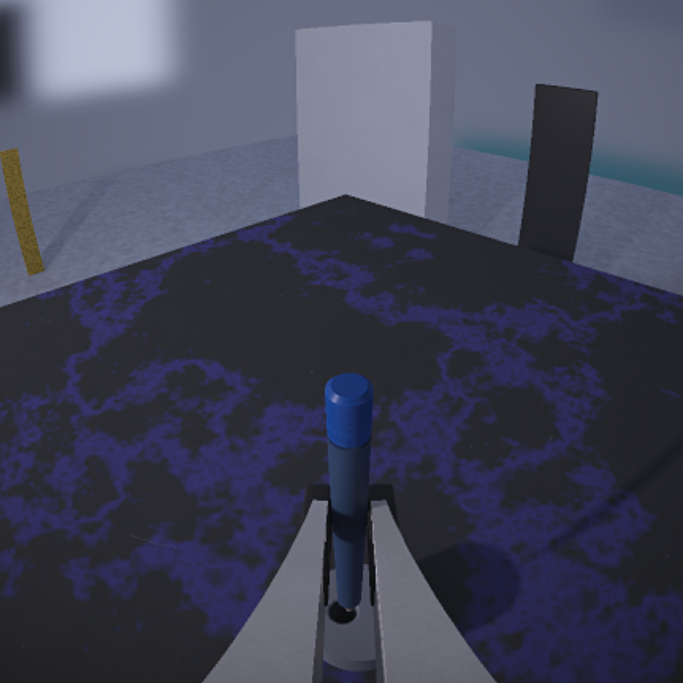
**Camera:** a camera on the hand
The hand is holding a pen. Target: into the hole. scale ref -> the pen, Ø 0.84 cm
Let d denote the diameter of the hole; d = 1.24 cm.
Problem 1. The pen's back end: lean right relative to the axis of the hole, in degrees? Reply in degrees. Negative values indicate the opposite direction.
0

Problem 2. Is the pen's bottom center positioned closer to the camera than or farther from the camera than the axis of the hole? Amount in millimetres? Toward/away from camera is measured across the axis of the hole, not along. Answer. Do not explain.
Closer, 6 mm

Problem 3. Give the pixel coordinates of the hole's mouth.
[343, 611]

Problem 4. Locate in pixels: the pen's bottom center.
[349, 611]

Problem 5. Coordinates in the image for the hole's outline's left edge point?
[328, 611]

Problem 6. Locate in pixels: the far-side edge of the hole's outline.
[342, 599]

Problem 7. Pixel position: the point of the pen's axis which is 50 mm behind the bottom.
[349, 570]

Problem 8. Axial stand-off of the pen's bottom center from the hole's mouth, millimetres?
Unclear from this far: about 16 to 39 mm. A closer look would settle it.

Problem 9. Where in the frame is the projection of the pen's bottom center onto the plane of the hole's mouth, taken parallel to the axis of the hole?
[349, 623]
